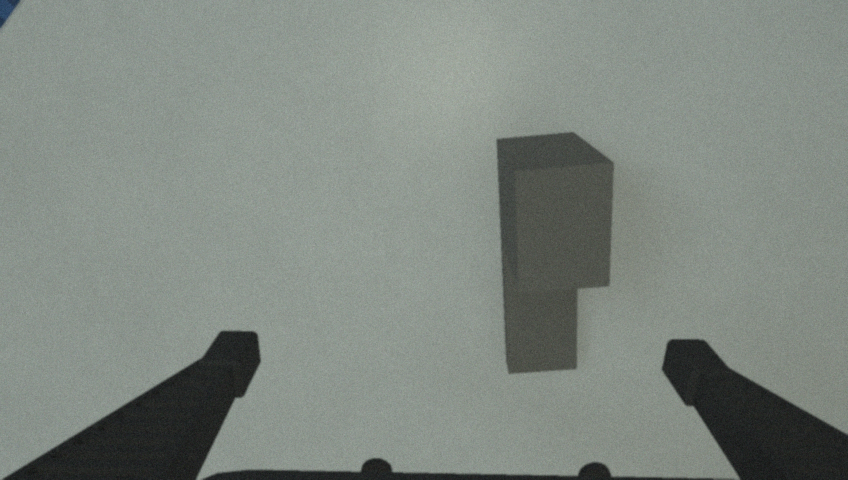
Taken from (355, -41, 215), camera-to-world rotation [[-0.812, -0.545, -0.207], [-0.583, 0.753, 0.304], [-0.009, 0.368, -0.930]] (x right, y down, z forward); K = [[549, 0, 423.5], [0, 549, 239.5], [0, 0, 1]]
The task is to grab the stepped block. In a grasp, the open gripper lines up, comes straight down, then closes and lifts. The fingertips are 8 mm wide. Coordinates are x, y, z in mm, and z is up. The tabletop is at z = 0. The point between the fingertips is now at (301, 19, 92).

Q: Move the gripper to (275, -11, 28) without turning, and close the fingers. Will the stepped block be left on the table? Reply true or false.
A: false

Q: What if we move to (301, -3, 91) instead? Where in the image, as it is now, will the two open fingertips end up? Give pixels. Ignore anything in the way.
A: (303, 286) and (725, 293)

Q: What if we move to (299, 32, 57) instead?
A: (275, 318) and (597, 324)

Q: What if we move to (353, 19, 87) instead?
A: (85, 232) and (506, 240)
